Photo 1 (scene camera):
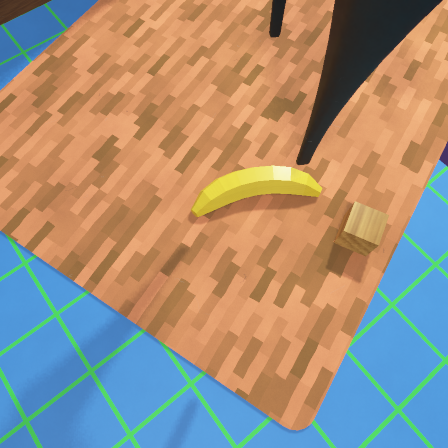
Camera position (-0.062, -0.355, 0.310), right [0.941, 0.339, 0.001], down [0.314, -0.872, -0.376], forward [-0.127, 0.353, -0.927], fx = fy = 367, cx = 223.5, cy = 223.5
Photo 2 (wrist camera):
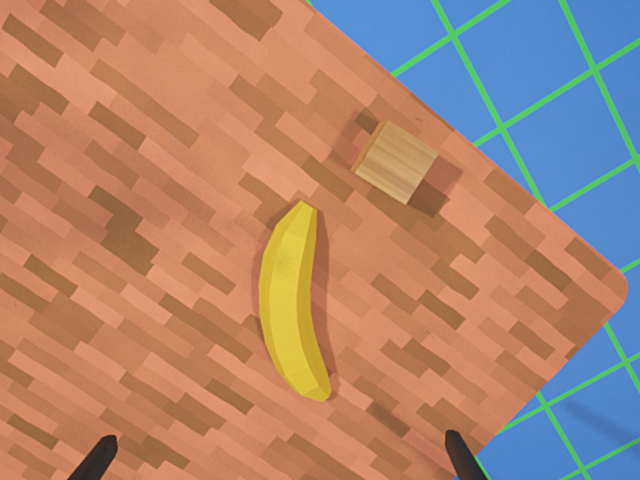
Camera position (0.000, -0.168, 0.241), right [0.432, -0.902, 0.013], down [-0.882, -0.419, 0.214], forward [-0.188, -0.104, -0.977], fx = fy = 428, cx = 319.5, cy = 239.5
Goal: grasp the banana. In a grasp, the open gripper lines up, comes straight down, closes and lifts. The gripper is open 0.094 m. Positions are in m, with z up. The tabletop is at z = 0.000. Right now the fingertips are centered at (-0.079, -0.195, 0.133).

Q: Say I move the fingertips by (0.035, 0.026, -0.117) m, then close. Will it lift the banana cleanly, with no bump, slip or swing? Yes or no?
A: No
